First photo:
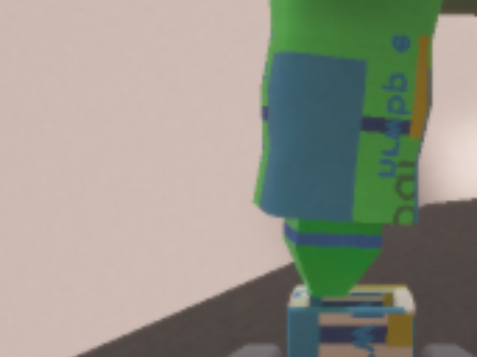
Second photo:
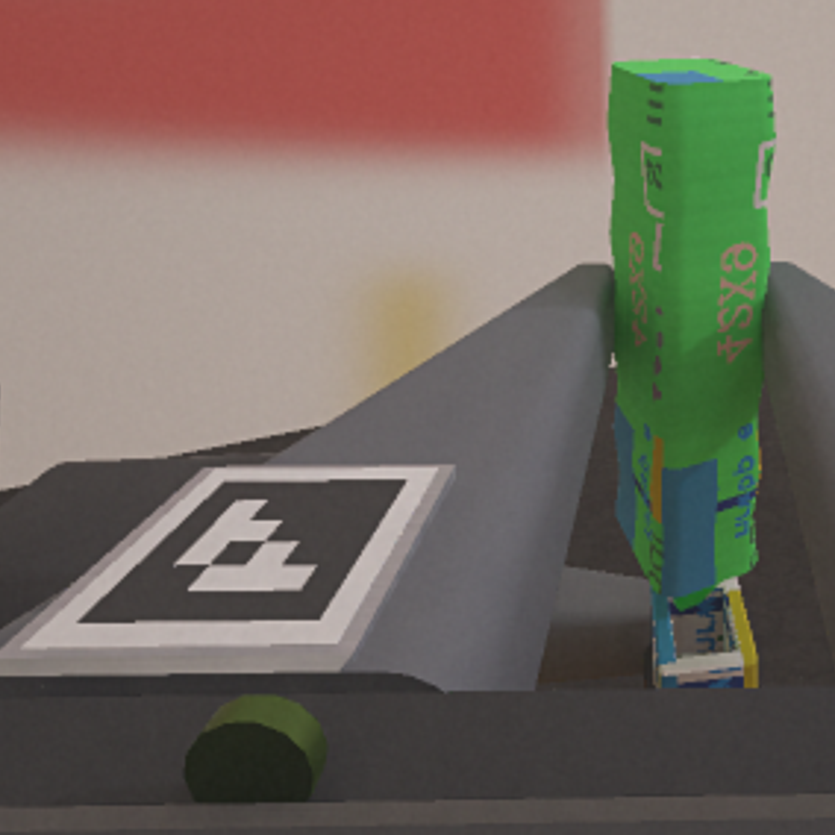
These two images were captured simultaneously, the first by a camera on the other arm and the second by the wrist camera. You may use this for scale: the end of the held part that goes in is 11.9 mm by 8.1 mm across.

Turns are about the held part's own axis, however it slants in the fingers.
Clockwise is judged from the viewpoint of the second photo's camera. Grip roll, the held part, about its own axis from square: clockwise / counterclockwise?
counterclockwise
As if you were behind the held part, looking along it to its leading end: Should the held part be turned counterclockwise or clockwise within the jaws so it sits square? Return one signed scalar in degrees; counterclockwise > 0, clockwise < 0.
-24.3
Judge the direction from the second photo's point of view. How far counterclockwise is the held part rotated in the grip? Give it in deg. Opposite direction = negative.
24.3
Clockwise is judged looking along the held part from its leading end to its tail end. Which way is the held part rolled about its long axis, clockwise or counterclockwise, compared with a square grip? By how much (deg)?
24.3° clockwise
